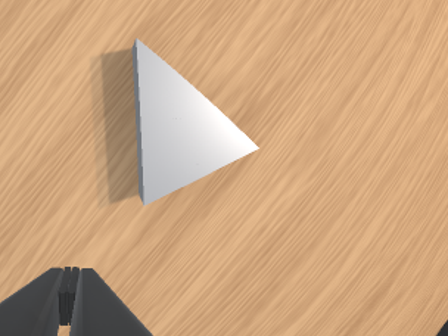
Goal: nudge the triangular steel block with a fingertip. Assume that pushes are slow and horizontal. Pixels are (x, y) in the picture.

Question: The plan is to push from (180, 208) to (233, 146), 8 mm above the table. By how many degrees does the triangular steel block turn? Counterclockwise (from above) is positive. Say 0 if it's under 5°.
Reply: 16
